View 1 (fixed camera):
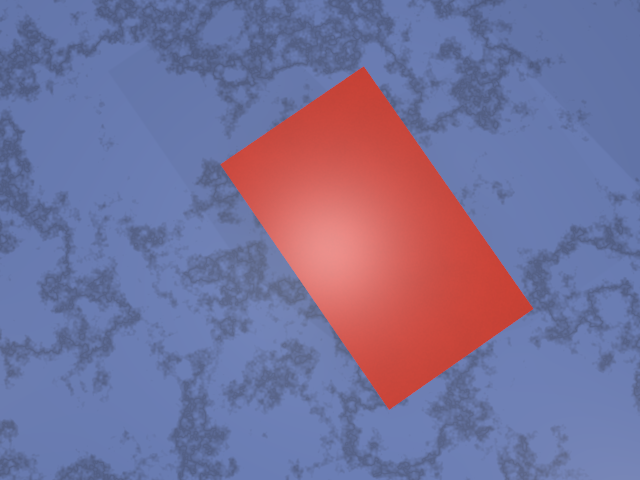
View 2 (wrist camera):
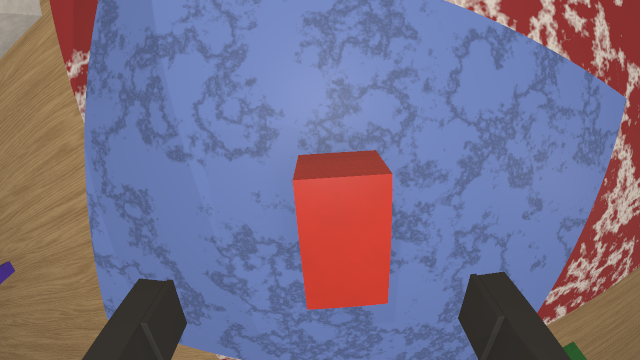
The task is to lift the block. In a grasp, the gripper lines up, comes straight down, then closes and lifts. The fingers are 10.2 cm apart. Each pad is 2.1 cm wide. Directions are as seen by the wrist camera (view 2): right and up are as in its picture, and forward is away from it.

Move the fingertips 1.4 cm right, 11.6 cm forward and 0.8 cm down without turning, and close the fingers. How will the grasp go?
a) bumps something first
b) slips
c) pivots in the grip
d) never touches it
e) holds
d

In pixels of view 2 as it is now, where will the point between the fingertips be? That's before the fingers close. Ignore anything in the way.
(340, 253)

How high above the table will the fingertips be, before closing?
6.7 cm

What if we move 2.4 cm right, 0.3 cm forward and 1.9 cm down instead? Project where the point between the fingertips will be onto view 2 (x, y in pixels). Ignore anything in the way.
(387, 348)
